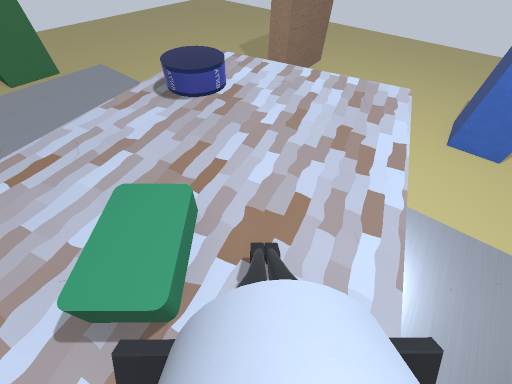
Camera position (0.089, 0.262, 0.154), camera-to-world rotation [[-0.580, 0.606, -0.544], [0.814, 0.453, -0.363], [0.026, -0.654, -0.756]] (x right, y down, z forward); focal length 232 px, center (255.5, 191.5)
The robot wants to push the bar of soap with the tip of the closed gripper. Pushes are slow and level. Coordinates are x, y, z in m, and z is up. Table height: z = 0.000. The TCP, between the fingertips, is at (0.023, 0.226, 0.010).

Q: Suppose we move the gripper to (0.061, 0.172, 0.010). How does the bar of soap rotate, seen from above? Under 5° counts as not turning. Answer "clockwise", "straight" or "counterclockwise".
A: straight
